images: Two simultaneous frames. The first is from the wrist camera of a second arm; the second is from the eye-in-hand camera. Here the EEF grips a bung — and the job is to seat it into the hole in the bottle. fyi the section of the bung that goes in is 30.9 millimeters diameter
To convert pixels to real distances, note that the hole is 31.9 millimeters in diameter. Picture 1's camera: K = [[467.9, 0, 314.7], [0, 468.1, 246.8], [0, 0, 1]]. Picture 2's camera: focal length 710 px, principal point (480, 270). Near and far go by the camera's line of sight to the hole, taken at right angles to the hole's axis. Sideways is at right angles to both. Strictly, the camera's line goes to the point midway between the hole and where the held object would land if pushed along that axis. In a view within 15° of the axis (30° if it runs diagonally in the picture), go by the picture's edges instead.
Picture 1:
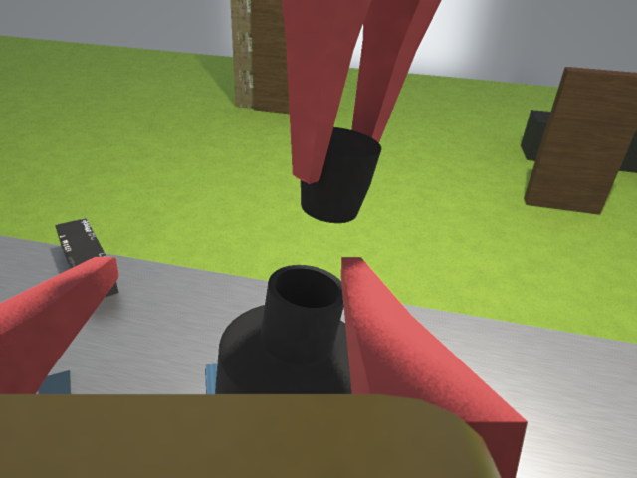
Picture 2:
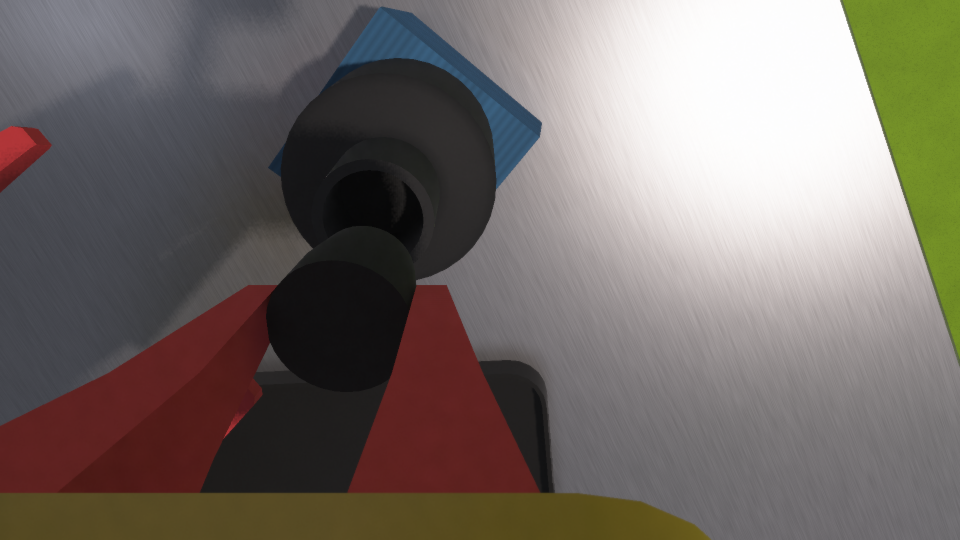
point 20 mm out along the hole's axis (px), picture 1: (314, 252)
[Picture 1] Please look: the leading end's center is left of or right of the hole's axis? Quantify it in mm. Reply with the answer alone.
right, 2.6 mm
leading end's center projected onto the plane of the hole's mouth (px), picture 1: (313, 284)
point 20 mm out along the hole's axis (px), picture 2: (363, 241)
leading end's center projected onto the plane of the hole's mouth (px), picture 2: (385, 221)
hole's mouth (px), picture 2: (373, 219)
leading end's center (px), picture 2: (365, 272)
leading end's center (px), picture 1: (329, 208)
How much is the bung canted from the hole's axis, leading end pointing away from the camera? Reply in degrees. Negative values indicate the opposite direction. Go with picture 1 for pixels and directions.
+2
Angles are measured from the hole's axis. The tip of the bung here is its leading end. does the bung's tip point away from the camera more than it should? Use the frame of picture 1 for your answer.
yes
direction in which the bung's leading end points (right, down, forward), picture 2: [0.04, -0.39, 0.92]
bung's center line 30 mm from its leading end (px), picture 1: (341, 144)
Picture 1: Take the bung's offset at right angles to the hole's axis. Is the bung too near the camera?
No
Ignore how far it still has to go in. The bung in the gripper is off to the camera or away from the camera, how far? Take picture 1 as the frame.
Away from the camera, 3.0 mm.
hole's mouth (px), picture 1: (307, 287)
